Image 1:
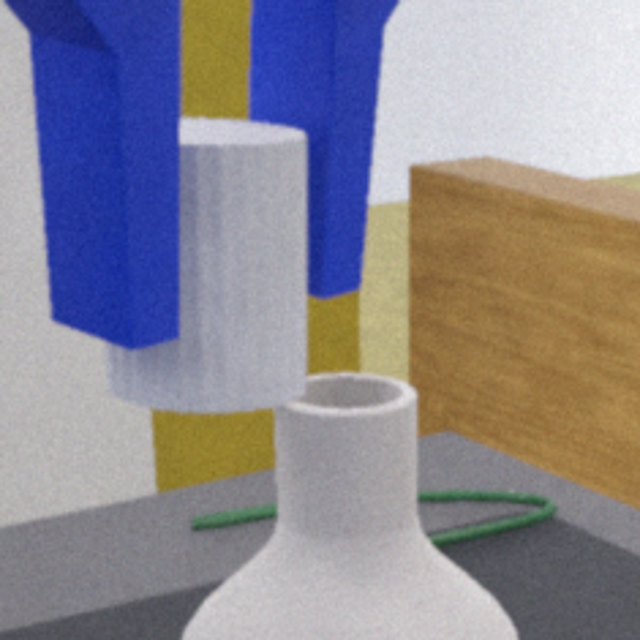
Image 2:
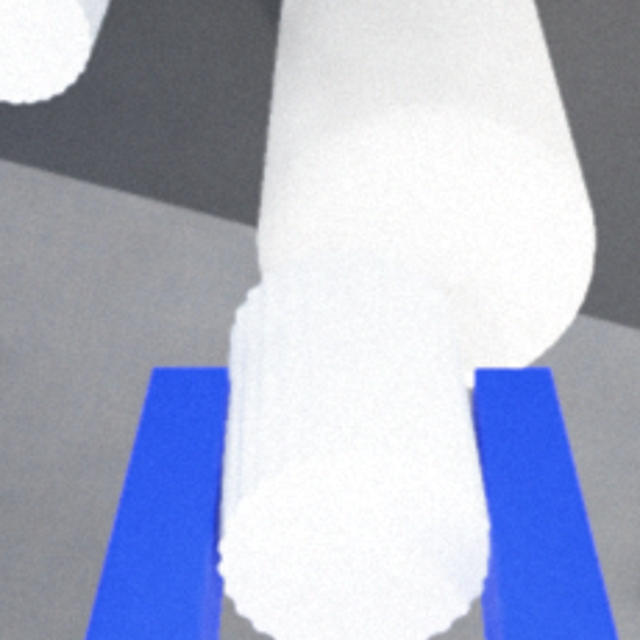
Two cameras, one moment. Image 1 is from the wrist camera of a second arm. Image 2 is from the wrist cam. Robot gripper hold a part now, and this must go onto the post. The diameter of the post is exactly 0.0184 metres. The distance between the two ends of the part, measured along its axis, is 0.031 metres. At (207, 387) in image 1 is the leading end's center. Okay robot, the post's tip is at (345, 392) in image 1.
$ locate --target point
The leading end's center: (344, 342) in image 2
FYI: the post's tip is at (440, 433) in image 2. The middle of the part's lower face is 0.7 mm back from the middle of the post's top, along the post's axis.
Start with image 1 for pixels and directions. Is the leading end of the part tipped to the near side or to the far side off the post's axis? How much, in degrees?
2° to the near side
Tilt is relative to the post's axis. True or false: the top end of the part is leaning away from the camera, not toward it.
True
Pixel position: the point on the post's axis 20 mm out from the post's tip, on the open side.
(341, 234)
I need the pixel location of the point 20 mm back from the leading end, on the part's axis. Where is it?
(203, 227)
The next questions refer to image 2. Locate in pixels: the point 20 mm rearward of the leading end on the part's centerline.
(351, 470)
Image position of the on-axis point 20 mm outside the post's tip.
(451, 567)
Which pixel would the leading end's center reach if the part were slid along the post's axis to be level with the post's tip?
(344, 338)
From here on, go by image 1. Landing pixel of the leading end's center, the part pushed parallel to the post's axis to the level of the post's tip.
(207, 392)
